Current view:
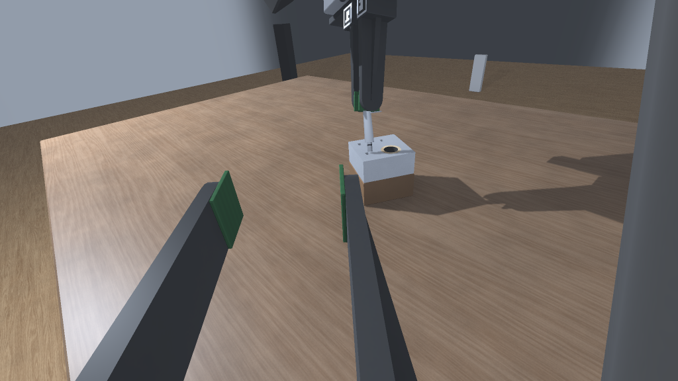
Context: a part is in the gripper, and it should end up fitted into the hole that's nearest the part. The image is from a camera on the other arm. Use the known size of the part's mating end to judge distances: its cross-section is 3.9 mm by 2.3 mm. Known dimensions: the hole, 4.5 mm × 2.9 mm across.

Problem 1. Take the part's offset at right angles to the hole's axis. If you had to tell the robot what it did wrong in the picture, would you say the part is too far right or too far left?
I'd say it's too far right.
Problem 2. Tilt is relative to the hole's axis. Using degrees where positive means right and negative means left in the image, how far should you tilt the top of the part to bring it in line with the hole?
4°
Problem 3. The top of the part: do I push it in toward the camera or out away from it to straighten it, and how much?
In toward the camera, 20 degrees
